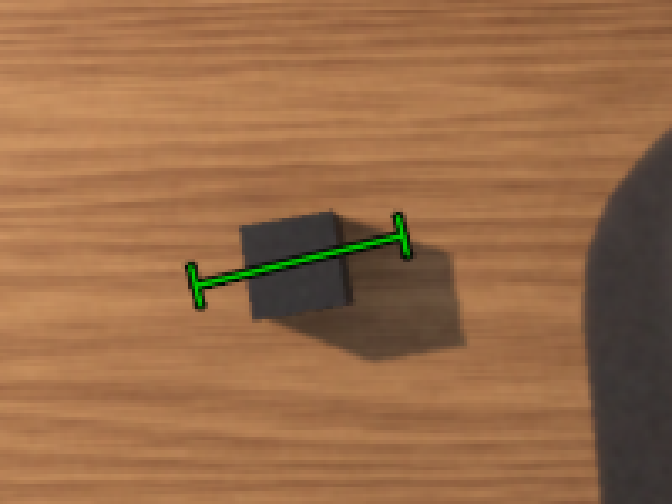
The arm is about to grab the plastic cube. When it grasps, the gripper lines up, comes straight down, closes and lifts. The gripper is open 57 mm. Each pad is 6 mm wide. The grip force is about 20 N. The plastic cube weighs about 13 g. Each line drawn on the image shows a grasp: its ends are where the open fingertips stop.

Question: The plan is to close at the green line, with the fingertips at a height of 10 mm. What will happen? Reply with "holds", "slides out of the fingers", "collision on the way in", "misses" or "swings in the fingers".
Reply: holds
